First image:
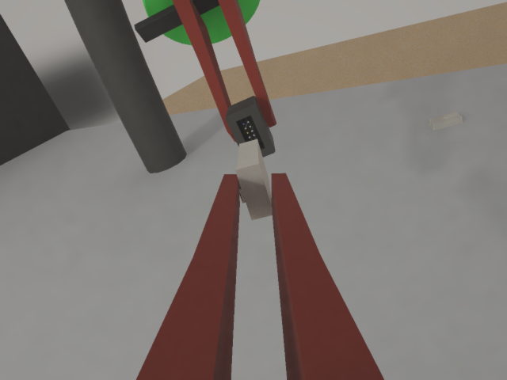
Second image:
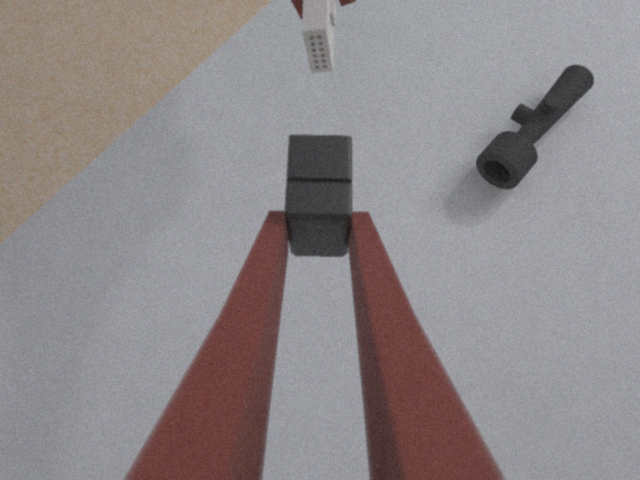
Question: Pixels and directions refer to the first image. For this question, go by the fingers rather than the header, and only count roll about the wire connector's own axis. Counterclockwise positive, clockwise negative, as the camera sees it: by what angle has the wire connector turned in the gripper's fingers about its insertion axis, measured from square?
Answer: 15°
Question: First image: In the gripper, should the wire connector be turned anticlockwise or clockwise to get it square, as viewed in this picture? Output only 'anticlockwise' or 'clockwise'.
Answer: clockwise
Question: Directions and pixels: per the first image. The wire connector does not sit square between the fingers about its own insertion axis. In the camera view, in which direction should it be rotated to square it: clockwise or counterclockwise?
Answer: Clockwise
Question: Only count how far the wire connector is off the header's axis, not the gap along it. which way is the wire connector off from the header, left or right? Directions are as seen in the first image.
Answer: right
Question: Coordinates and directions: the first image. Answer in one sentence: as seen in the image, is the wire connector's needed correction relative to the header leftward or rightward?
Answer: Its needed correction is leftward.
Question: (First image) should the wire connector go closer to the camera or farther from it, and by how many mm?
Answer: farther from the camera, 0.8 mm
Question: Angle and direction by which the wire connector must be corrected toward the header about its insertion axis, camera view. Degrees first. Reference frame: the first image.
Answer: 8° counterclockwise
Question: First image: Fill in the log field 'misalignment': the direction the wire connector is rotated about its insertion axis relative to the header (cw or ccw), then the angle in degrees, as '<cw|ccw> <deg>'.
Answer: cw 8
